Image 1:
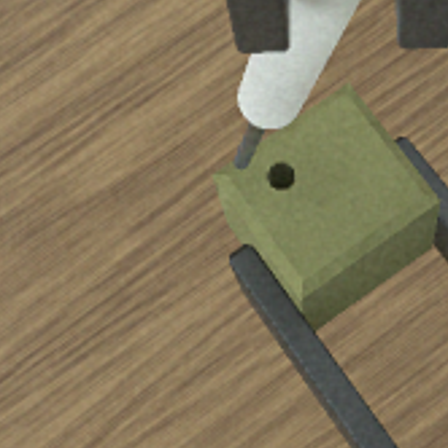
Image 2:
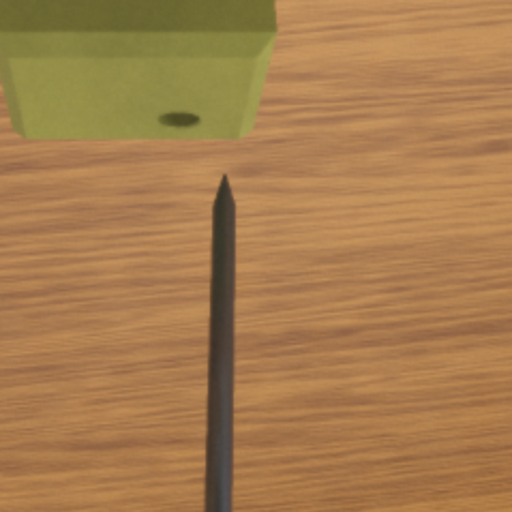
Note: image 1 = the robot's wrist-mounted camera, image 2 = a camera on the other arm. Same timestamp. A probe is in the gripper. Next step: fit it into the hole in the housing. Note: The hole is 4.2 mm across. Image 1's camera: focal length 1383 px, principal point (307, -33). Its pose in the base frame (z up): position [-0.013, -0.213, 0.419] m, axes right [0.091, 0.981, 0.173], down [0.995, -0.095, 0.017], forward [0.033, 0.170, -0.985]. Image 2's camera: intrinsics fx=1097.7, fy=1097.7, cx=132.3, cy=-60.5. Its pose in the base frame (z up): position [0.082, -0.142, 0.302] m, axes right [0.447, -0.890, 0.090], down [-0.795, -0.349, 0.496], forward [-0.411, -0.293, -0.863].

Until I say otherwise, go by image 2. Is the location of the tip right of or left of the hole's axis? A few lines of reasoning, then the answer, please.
Tip at (224, 175), hole at (178, 121)
Gap along the axis ≈ 4.3 mm
Pushed straight in, it lands at (223, 134)
Its miss has a component of 44.5 px right
Scale that way ≈ 9.91 px/mm
Offset = 44.5 / 9.91 = 4.5 mm
Answer: Right

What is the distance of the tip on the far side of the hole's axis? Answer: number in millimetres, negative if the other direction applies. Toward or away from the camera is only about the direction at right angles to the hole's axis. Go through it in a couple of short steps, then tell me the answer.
Image 2: tip at (224, 175), hole at (178, 121)
Image 1: tip at (239, 166), hole at (281, 175)
Let g be the gap along the axis, d the offset away from image 2's camera, and s the offset to the right in image 2
s ≈ 4.5 mm
In image 2 it looks 5.4 mm out along the axis: 0.93 g + 0.37 d - 0.01 s = 5.4
In image 1 it looks 2.4 mm out along the axis: 0.3 g + 0.83 d - 0.46 s = 2.4
Solving: g = 4.3 mm, d = 3.8 mm
Answer: 3.8

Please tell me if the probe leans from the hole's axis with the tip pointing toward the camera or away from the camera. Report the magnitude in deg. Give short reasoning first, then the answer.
If it were straight, the probe would be seen about 71° from end-on
It's seen about 60° from end-on
Its tail end leans 71 - 60 = 11° toward the camera, so its tip points away from the camera
Answer: Away, 11°

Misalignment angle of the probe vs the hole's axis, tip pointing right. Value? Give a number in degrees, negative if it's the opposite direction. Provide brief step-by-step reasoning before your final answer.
Tip at (224, 175)
30 mm back along its center line: (218, 497)
If it were straight, that would be at (240, 511)
The difference has a component of 21.8 px left
At about 11.92 px/mm, that's 21.8 / 11.92 = 1.8 mm
Its tail end leans asin(1.8 / 30) = 3° that way, so its tip points right
Answer: 3
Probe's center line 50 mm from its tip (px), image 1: (278, 79)
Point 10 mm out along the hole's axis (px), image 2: (180, 220)
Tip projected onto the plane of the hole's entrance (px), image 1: (241, 175)
